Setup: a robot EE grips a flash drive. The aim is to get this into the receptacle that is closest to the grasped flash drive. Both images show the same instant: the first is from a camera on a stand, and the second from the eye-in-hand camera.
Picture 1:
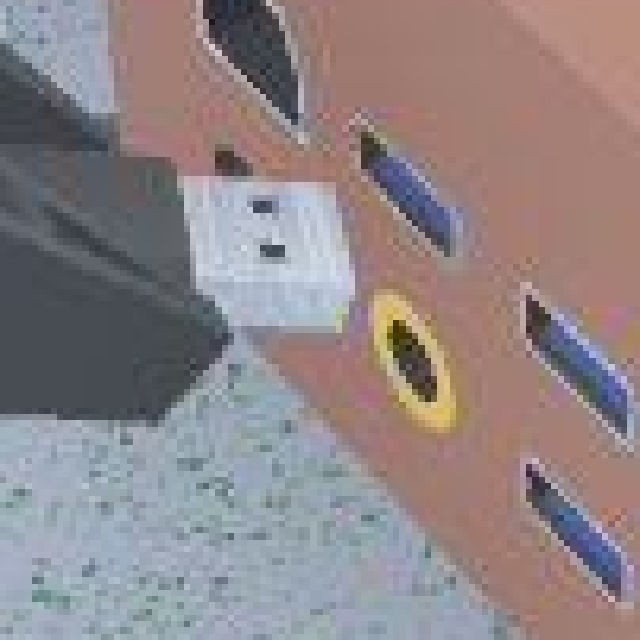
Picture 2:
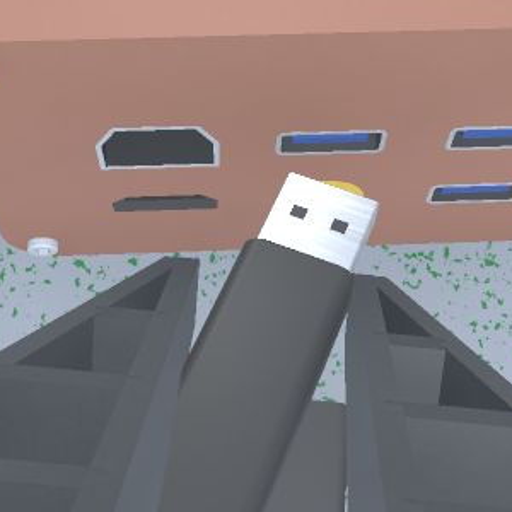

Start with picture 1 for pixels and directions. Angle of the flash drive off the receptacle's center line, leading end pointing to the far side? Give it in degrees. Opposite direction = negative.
-7
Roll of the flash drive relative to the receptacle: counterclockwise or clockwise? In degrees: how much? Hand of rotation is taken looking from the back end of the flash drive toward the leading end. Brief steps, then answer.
Across its leading end, its midline runs from [333, 281] to [345, 233]
Matched to the receptacle, that would run from [333, 281] to [345, 233]
So it's rolled about 0°
Answer: 0 degrees
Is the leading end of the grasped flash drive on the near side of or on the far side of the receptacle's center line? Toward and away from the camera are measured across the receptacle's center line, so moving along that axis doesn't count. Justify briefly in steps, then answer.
Picture 1: leading end at [339, 257], receptacle at [406, 192]
Picture 2: leading end at [332, 196], receptacle at [330, 142]
Let g be the gap along the axis, d the offset away from picture 1's camera, and s the offset downward in picture 1
s ≈ 2.3 mm
In picture 1 it looks 6.4 mm out along the axis: 0.92 g + 0.39 d = 6.4
In picture 2 it looks -0.3 mm across the axis (right is positive): -0.75 d + 0.66 s = -0.3
Solving: g = 5.9 mm, d = 2.4 mm
Answer: Far side
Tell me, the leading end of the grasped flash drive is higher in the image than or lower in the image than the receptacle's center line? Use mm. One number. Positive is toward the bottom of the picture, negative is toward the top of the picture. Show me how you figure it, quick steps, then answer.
Leading end at [339, 257], receptacle at [406, 192]
Gap along the axis ≈ 5.9 mm
Pushed straight in, it lands at [407, 226]
Its miss has a component of 31.5 px toward the bottom of the picture
Scale that way ≈ 13.63 px/mm
Offset = 31.5 / 13.63 = 2.3 mm
Answer: 2.3
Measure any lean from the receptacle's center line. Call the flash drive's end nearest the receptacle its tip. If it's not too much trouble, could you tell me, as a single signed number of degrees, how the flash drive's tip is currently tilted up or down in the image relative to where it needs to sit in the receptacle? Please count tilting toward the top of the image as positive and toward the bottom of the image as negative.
-27°
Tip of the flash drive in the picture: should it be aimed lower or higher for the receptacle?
higher
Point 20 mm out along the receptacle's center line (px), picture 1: [169, 299]
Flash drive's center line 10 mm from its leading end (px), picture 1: [204, 249]
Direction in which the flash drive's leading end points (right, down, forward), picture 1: [0.95, 0.03, 0.31]
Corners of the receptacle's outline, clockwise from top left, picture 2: [281, 135], [382, 132], [378, 150], [280, 153]
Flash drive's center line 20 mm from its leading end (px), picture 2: [275, 321]
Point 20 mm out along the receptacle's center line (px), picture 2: [342, 293]
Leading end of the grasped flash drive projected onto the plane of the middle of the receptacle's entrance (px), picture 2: [329, 154]
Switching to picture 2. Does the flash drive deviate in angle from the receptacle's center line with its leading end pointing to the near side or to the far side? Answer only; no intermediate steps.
Far side
